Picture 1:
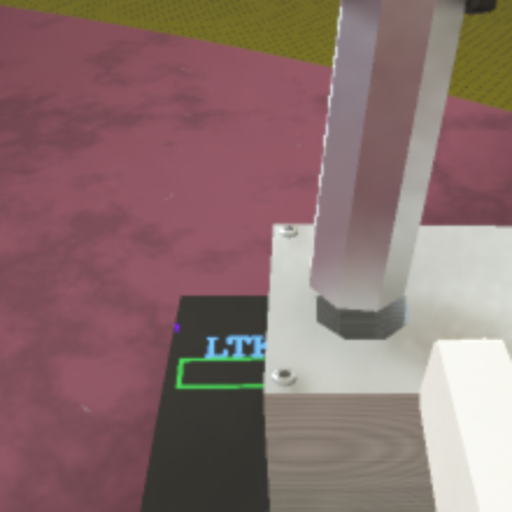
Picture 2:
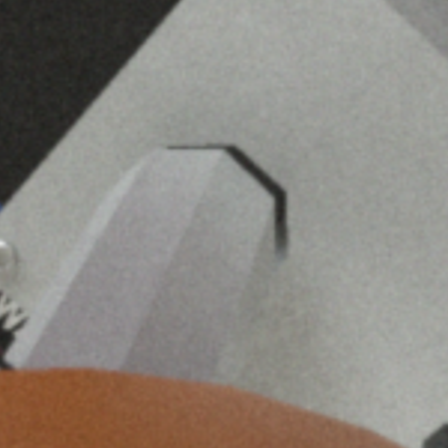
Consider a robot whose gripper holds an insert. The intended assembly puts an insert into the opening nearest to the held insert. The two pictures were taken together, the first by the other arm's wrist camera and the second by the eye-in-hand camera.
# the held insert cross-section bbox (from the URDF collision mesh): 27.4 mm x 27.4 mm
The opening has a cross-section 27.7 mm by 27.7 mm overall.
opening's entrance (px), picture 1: [362, 309]
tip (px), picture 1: [356, 277]
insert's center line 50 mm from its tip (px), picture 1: [381, 127]
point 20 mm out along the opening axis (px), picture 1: [366, 253]
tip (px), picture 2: [190, 229]
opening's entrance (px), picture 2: [205, 225]
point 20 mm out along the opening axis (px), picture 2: [183, 261]
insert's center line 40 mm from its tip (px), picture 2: [139, 340]
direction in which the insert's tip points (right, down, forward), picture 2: [0.27, -0.45, 0.85]
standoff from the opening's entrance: 10.7 mm
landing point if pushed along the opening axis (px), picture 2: [201, 211]
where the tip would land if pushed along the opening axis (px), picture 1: [355, 306]
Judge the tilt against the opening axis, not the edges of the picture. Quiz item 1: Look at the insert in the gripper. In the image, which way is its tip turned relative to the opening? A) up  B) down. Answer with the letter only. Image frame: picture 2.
A
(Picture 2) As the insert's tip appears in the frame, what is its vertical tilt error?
Tip tilted up
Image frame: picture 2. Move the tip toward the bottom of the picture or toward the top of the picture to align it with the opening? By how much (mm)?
down, 2.4 mm
